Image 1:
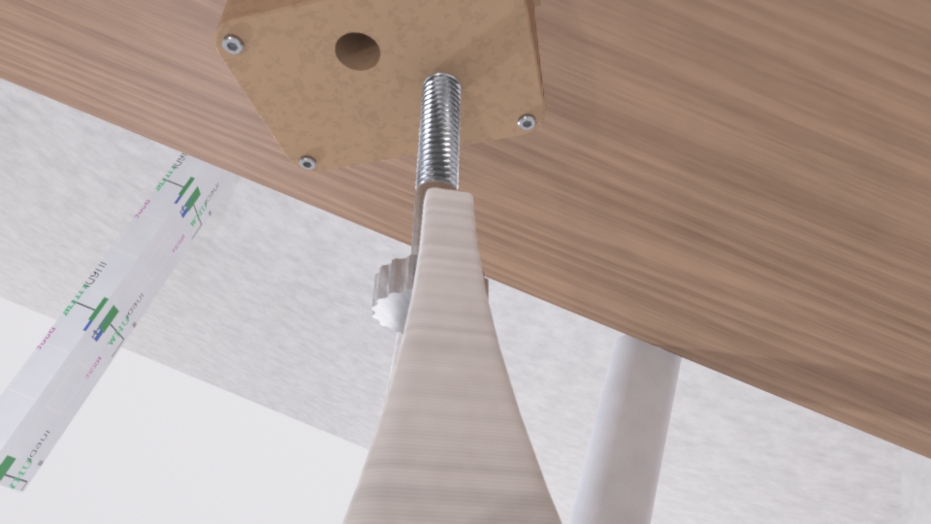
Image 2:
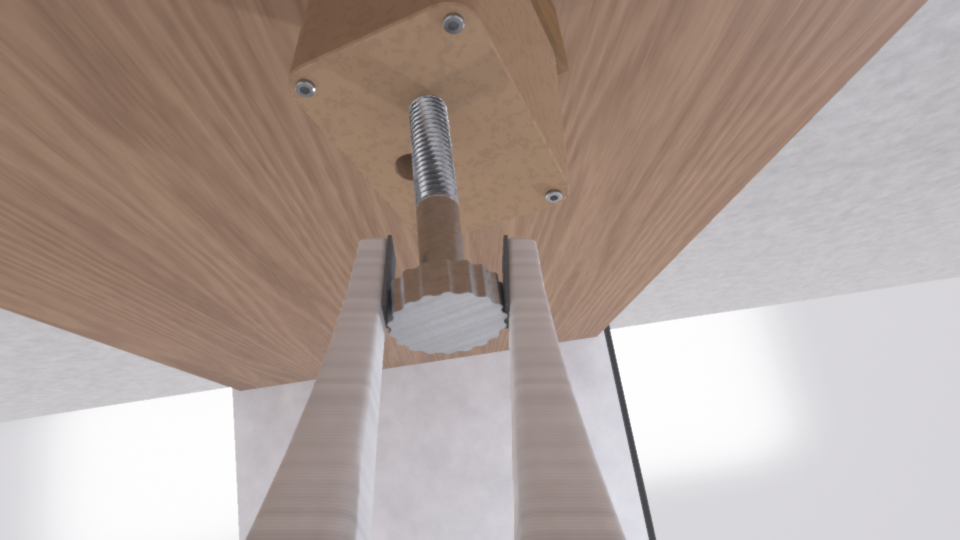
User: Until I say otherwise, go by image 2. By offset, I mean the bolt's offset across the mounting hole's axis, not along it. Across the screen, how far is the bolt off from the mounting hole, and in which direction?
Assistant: 2.7 mm to the right
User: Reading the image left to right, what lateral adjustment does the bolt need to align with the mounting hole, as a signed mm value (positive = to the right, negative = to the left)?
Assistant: -2.7 mm
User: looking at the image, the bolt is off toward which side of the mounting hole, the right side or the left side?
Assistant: the right side
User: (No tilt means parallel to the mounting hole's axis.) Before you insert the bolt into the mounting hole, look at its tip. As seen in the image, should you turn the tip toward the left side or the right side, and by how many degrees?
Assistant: The right side, 6 degrees
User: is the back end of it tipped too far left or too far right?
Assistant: right
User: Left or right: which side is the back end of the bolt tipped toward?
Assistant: Right
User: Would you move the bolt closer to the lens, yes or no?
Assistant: No
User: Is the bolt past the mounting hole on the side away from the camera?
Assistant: No
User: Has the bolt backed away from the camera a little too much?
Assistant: No
